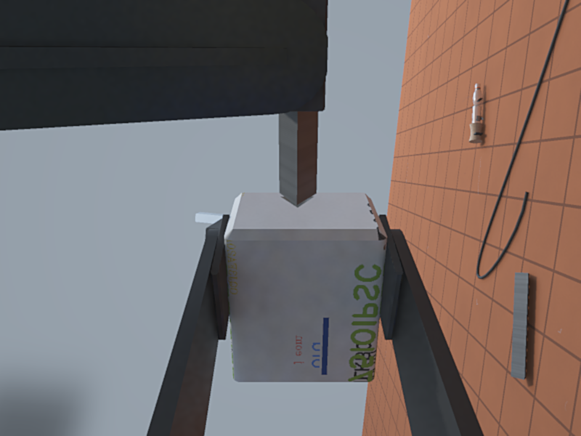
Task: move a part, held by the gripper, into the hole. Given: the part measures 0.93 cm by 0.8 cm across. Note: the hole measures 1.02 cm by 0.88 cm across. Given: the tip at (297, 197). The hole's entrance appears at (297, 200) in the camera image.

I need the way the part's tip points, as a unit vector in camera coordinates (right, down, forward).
[0.00, 0.92, 0.40]

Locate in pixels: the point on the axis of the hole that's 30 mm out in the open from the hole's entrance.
(298, 93)

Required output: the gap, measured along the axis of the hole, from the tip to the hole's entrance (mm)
8.8 mm

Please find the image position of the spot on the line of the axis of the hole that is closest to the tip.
(297, 170)

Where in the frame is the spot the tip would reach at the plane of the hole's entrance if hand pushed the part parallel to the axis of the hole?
(297, 230)

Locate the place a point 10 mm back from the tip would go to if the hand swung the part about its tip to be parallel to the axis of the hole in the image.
(297, 157)

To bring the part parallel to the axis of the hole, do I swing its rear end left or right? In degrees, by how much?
0.0°

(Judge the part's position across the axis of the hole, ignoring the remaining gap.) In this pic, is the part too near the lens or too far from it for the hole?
Too near

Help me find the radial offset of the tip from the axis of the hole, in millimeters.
20.4 mm
